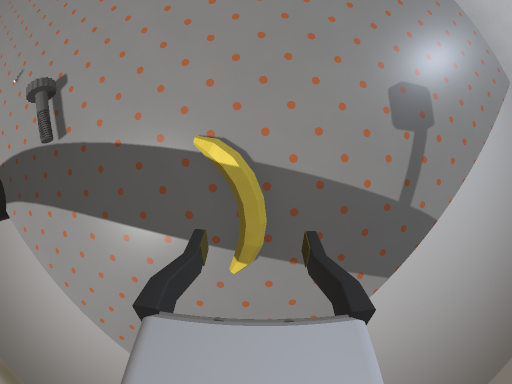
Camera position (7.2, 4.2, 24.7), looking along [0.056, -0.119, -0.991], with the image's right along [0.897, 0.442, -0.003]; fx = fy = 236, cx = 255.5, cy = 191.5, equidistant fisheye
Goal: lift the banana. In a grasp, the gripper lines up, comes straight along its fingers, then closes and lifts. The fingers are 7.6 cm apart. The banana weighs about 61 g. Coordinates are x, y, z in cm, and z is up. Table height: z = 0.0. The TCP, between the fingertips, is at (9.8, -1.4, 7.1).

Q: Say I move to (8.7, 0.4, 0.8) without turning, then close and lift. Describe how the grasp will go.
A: It's held firmly, and lifts cleanly.

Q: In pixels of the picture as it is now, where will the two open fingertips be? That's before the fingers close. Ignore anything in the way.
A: (216, 199) and (290, 201)

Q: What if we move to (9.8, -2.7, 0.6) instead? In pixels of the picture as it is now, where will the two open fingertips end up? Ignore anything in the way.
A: (214, 229) and (286, 231)

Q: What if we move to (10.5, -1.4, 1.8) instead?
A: (223, 225) and (298, 226)

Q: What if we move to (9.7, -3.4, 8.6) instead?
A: (193, 265) and (293, 268)

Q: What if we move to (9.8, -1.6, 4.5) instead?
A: (212, 231) and (296, 233)

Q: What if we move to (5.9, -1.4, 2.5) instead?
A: (181, 206) and (258, 208)

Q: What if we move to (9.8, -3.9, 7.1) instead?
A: (196, 263) and (288, 266)

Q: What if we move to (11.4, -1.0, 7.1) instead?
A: (227, 243) and (321, 243)

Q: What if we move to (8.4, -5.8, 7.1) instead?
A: (173, 273) and (261, 278)
